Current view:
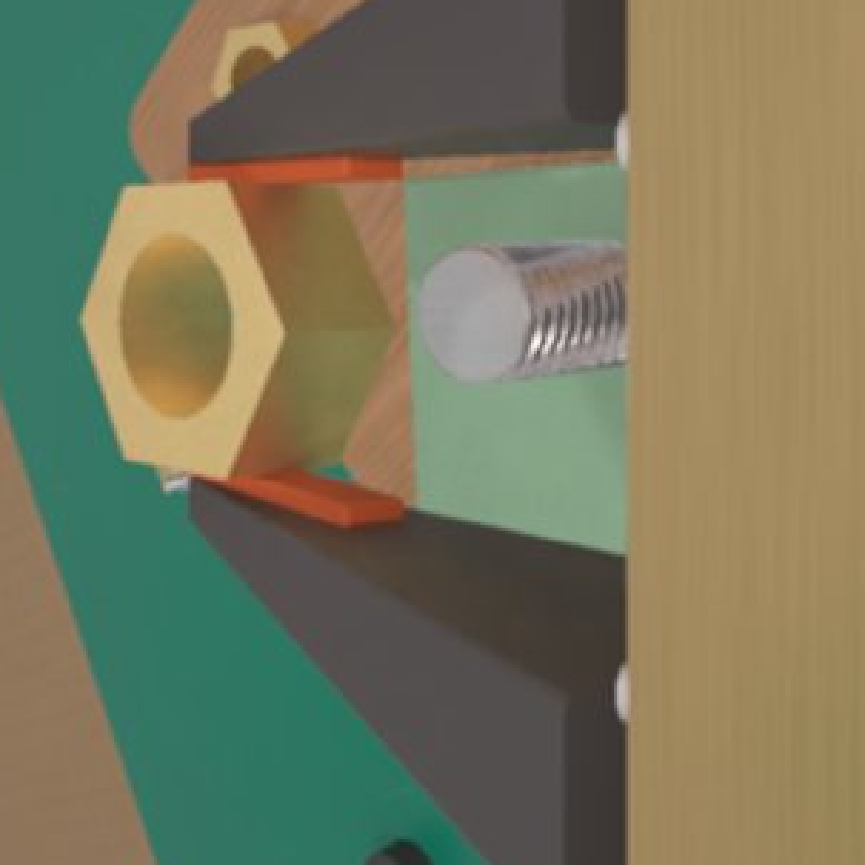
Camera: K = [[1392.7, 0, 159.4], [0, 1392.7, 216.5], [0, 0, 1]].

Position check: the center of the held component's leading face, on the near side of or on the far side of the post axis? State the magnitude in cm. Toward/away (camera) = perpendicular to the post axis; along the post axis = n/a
0.19 cm to the near side

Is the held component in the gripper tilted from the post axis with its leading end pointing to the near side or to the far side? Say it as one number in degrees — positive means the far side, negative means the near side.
-3

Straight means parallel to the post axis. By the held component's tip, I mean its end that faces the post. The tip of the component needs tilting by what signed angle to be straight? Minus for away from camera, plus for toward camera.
-3°

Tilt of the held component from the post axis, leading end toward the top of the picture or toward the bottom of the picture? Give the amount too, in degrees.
1° down

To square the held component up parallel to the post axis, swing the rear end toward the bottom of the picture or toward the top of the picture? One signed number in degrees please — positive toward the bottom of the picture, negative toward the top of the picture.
1

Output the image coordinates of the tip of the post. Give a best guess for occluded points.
(469, 315)

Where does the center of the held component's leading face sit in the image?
(284, 320)

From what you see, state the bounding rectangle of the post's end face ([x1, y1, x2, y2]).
[417, 250, 524, 379]

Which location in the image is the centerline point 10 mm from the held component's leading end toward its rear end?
(220, 323)

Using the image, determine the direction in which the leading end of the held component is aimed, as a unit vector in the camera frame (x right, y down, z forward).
[0.79, 0.01, 0.61]

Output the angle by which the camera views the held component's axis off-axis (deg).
48

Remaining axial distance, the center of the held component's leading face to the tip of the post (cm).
3.86 cm

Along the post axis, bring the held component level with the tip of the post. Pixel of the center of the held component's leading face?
(479, 306)

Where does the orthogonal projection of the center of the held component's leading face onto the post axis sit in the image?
(274, 330)

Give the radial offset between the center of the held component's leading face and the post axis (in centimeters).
0.21
